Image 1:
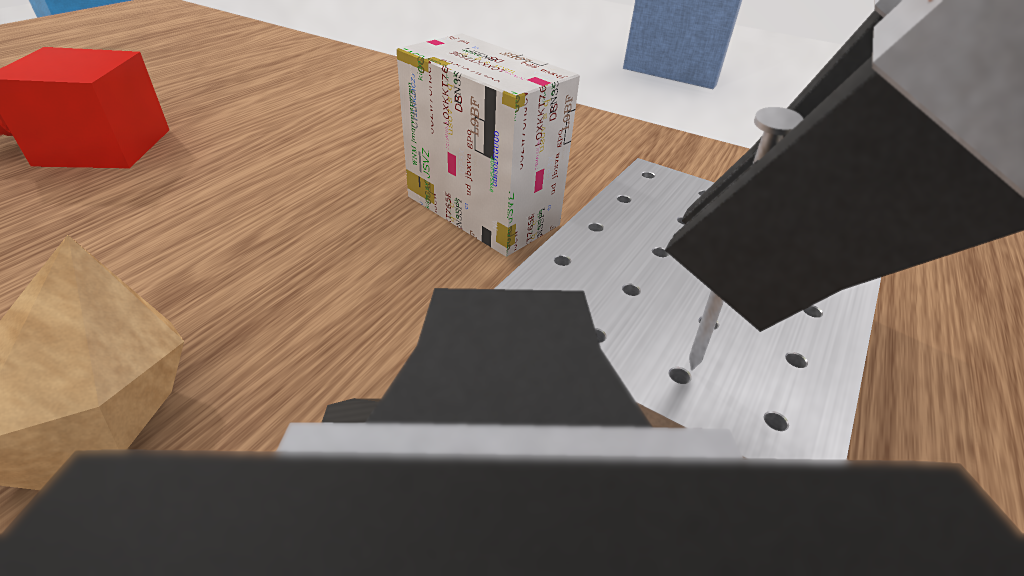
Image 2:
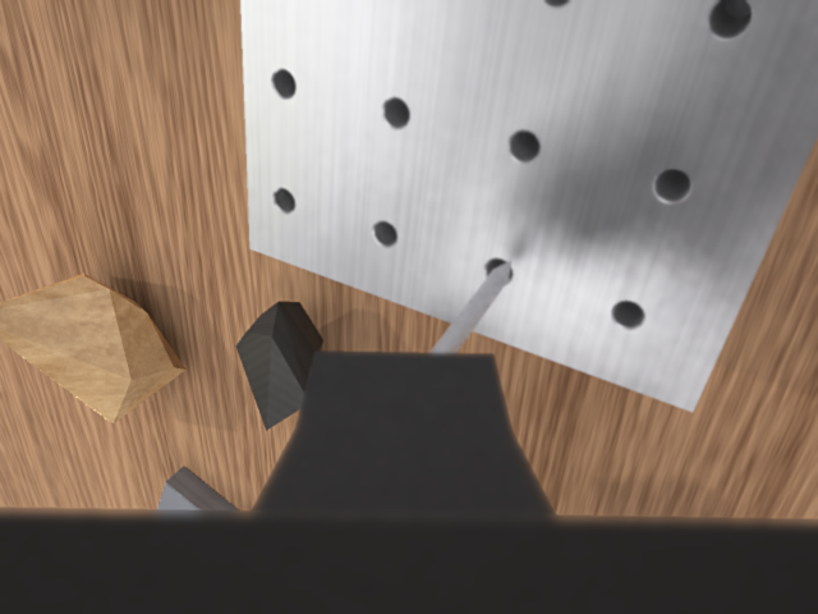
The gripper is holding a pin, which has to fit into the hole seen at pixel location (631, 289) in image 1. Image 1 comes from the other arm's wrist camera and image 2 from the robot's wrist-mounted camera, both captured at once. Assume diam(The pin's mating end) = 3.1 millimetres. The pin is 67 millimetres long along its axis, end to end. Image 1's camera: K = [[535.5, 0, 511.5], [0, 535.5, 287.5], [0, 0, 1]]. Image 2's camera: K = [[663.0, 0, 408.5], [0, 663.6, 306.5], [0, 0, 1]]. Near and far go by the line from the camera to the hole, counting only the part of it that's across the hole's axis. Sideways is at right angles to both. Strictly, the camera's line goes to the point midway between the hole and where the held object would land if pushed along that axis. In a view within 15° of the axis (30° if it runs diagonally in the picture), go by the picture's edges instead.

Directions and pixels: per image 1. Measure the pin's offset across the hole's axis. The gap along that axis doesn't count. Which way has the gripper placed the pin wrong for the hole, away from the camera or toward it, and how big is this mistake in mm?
Toward the camera, 23.6 mm.

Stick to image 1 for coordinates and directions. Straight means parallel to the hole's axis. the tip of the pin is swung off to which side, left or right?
right

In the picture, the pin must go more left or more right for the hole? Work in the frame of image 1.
More left

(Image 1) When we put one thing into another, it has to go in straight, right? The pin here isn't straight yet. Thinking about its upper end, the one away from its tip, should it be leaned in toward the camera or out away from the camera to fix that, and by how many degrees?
Out away from the camera, 7.5 degrees.

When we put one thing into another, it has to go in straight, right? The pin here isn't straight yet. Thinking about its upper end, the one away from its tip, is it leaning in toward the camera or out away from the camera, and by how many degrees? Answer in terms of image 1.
In toward the camera, 7.5 degrees.

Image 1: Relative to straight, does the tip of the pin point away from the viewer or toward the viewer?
away
